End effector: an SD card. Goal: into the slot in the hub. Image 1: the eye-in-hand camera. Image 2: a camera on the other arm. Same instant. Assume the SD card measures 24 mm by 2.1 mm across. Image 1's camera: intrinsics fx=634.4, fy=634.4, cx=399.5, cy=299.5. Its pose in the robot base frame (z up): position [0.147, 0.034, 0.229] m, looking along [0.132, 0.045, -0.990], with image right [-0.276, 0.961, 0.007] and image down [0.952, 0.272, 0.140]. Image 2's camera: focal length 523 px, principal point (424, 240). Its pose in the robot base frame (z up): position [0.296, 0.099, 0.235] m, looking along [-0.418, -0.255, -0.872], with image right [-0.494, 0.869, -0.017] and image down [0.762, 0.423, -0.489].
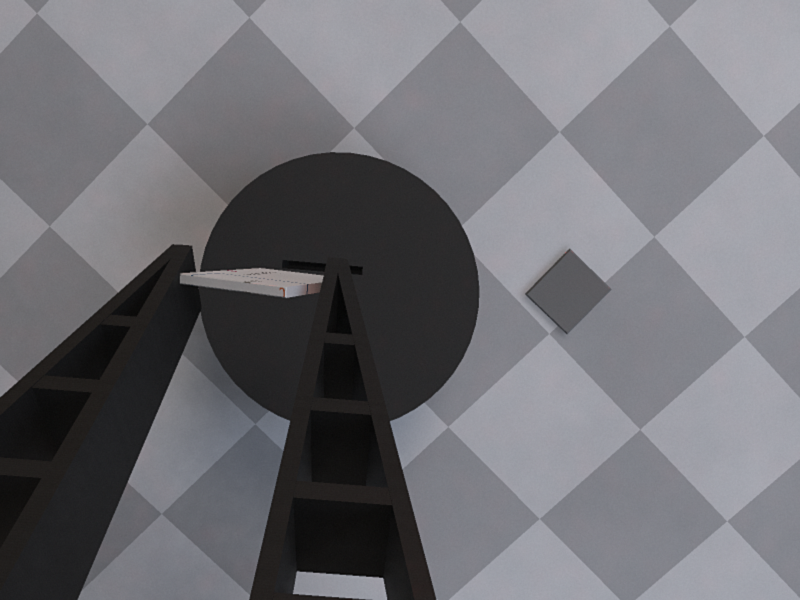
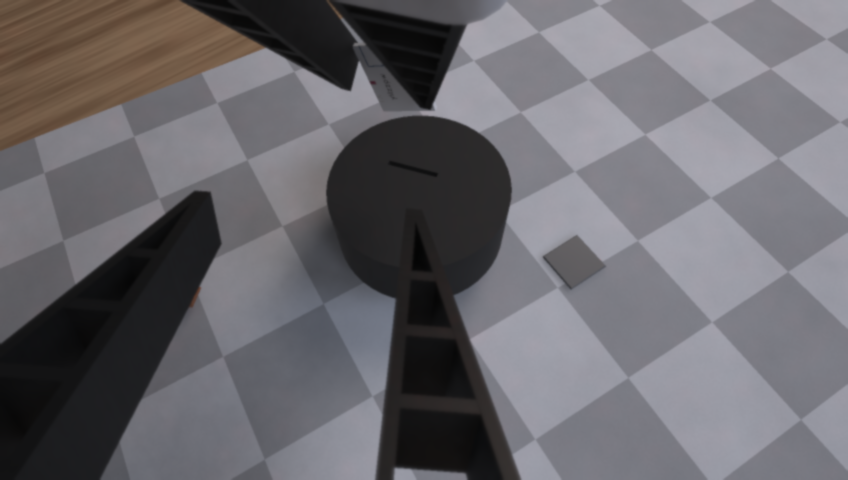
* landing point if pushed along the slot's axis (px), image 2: (413, 167)
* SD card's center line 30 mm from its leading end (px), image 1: (236, 284)
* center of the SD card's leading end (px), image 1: (304, 277)
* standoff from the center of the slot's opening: 38 mm
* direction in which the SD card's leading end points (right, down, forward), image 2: [0.31, 0.57, 0.76]
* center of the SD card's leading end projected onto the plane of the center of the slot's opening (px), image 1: (322, 264)
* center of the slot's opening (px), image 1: (322, 267)
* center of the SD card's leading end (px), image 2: (409, 109)
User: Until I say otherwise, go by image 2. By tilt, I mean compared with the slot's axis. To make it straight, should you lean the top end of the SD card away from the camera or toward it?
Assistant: toward
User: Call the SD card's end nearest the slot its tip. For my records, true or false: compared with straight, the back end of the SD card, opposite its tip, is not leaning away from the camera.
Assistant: False
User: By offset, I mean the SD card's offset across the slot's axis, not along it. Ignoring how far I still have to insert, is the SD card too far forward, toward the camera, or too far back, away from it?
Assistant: It's too far back.
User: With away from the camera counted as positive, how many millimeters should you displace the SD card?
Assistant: -1 mm
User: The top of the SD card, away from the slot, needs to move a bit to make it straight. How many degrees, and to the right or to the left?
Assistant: 16° to the right
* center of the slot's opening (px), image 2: (412, 168)
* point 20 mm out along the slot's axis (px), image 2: (411, 141)
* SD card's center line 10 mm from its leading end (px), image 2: (401, 90)
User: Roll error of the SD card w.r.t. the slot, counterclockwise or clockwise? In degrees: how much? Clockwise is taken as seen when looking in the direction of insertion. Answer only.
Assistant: 0°
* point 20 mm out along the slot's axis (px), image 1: (314, 273)
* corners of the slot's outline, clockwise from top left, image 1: (282, 259), (362, 266), (362, 275), (281, 268)
